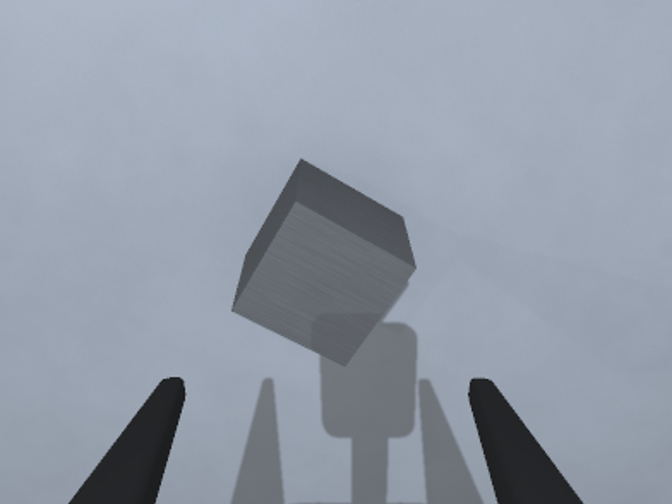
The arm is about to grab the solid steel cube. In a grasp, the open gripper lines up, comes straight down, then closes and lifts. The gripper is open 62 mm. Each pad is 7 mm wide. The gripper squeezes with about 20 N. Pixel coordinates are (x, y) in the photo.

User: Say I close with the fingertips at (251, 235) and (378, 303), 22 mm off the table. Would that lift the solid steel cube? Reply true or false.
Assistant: true
